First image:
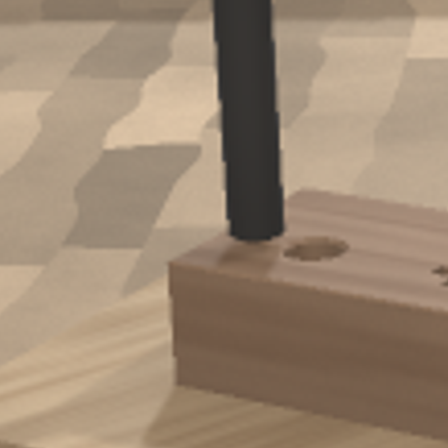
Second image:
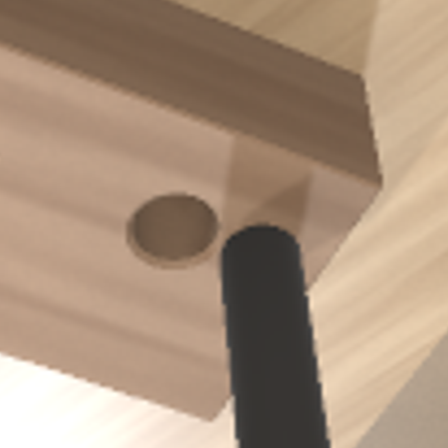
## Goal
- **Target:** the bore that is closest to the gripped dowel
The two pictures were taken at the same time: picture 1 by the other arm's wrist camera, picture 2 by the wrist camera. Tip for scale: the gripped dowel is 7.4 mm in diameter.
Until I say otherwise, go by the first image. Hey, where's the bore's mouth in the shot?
(313, 248)
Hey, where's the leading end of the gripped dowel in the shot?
(256, 230)
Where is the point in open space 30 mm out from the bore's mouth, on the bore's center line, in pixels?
(304, 15)
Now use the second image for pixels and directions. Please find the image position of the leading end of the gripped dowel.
(260, 257)
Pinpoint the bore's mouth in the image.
(175, 231)
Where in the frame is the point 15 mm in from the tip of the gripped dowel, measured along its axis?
(273, 366)
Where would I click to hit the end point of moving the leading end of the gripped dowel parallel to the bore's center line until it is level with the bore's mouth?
(258, 244)
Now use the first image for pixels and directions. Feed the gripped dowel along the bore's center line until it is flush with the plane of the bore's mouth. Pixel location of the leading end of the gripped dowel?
(257, 244)
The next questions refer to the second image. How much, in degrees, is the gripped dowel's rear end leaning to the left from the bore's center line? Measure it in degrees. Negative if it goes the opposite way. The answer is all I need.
-1
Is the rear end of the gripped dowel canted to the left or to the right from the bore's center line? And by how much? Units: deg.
1° right
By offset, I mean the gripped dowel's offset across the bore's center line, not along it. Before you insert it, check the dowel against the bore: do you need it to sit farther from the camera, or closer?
Closer
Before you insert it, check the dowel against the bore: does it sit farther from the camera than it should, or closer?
Farther
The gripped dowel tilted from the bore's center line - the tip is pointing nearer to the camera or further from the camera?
further
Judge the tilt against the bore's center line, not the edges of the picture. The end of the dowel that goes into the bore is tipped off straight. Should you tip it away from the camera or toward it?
toward
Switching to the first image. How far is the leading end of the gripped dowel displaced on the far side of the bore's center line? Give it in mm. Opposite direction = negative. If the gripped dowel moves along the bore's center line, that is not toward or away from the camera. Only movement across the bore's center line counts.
2.6
